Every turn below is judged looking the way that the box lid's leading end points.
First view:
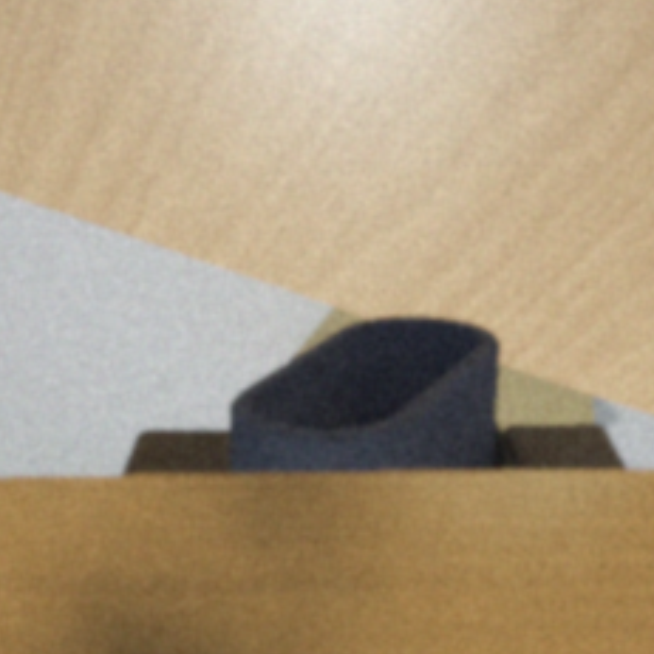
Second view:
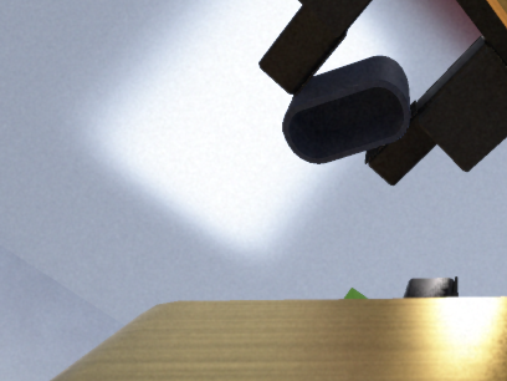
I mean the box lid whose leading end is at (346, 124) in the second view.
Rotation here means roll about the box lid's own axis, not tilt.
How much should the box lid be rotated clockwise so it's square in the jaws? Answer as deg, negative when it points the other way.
27

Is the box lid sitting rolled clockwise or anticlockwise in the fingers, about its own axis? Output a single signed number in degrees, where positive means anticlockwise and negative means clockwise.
27
